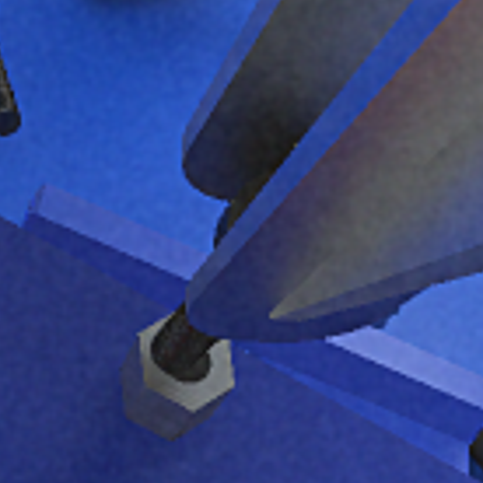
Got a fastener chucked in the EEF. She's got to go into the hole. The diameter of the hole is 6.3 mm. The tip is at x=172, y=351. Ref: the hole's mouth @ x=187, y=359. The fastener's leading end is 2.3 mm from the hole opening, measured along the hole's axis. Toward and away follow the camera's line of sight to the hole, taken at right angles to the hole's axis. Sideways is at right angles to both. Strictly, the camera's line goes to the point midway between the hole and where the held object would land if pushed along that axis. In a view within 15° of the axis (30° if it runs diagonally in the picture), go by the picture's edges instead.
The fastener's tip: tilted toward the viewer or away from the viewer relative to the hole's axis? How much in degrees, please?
Away, 7°
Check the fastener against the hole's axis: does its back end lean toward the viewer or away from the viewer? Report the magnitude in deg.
Toward, 7°
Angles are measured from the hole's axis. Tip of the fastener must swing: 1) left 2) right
2
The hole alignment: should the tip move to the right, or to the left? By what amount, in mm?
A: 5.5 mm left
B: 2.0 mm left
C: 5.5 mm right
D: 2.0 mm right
D
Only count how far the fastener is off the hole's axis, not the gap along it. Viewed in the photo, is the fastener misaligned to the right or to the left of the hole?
Left
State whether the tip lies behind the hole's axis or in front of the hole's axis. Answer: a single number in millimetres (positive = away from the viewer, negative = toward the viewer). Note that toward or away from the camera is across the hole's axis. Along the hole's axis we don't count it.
-1.5
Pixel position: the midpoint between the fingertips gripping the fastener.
x=251, y=261
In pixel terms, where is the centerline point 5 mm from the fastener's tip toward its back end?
x=184, y=338
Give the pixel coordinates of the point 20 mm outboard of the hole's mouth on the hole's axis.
x=239, y=278
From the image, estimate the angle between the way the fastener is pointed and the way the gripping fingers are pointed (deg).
0°
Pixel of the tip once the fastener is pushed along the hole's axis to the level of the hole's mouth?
x=167, y=359
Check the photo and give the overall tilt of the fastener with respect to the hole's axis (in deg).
9°
